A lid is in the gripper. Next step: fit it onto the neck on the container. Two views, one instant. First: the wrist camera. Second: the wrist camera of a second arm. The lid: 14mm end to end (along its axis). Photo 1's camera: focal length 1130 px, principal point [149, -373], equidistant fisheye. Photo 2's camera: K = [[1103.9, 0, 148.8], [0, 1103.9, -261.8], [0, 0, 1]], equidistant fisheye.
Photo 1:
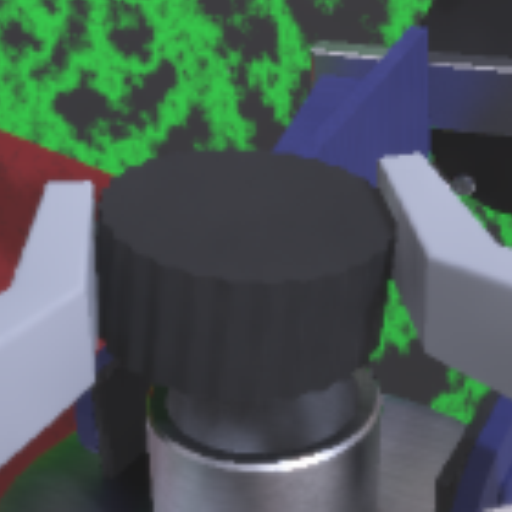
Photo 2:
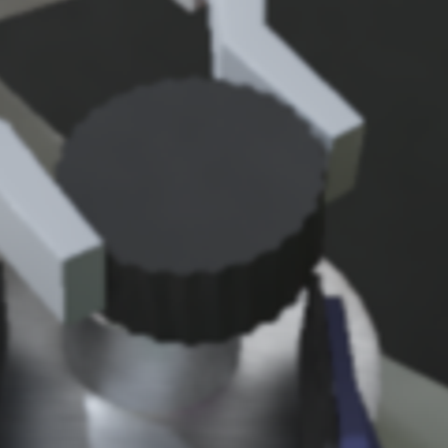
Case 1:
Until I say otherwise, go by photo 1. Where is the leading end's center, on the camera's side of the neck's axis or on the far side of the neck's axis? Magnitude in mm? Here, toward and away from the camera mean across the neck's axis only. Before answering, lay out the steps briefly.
Photo 1: leading end at [237, 319], neck at [263, 396]
Photo 2: leading end at [195, 243], neck at [155, 258]
Let g be the gap along the axis, d the offset away from photo 1's camera, and s the offset to the right in photo 1
s ≈ -2.5 mm
In photo 1 it looks 8.9 mm out along the axis: 0.8 g + 0.6 d + 0.01 s = 8.9
In photo 2 it looks 2.1 mm out along the axis: 0.66 g - 0.66 d - 0.37 s = 2.1
Solving: g = 7.1 mm, d = 5.4 mm
=> far side, 5.4 mm
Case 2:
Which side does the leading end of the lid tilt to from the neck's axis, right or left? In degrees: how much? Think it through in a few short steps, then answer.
Leading end at [237, 319]
10 mm back along its center line: [245, 243]
If it were straight, that would be at [234, 243]
The difference has a component of 10.6 px right
At about 9.44 px/mm, that's 10.6 / 9.44 = 1.1 mm
Its back end leans asin(1.1 / 10) = 6° that way, so its leading end points left
=> left, 6°
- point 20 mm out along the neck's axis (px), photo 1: [259, 243]
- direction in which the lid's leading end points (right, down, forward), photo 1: [-0.06, 1.00, -0.03]
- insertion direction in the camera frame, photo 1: [0.06, 1.00, -0.04]
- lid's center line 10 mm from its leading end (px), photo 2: [191, 192]
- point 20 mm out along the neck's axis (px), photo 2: [159, 150]
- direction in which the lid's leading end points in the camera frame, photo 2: [0.08, 0.90, 0.42]
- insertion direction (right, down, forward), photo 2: [-0.02, 0.93, 0.37]
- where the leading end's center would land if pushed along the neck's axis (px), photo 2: [193, 279]
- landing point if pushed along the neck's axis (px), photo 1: [239, 369]
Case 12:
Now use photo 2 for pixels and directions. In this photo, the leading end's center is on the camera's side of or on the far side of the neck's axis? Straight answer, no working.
camera's side
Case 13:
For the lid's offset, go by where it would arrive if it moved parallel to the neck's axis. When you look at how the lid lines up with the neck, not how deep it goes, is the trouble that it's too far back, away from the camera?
No
